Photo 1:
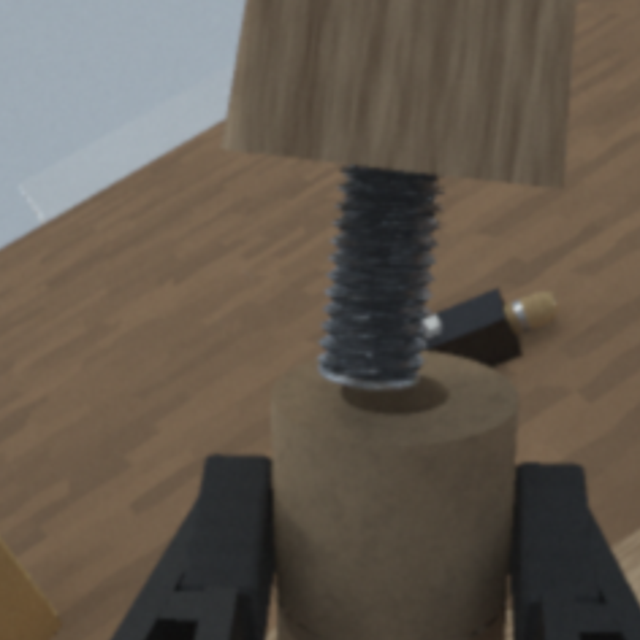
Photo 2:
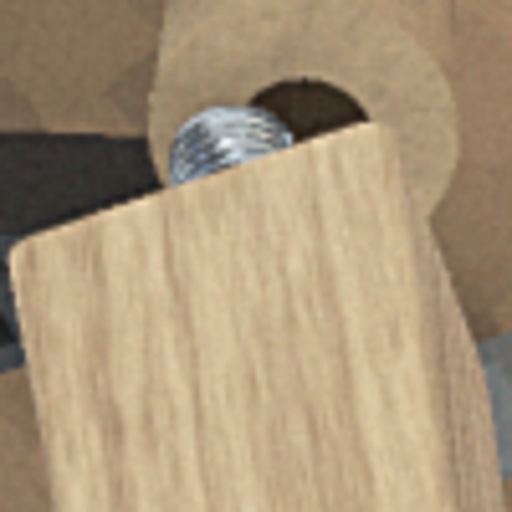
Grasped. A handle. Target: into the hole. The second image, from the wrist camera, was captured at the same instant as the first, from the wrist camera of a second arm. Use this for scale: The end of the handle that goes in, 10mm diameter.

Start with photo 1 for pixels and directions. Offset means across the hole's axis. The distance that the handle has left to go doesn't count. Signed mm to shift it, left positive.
-2.5 mm
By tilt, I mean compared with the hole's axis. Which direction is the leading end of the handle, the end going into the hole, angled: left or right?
left
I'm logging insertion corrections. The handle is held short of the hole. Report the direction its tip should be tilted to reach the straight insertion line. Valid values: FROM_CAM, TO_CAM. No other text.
FROM_CAM
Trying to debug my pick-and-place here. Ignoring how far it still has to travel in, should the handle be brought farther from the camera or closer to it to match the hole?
Farther
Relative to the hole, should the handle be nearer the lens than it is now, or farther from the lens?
Farther
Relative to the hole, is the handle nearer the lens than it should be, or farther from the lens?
Nearer
